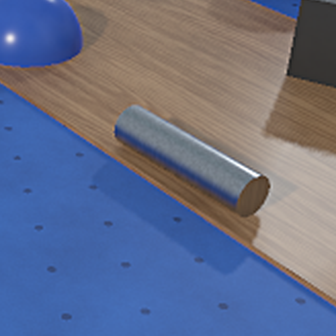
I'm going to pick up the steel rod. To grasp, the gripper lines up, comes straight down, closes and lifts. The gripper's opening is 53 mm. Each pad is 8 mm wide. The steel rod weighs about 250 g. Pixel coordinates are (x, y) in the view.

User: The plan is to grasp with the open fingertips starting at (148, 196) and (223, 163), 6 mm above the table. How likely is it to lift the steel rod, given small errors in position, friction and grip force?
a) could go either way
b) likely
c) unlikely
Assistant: b
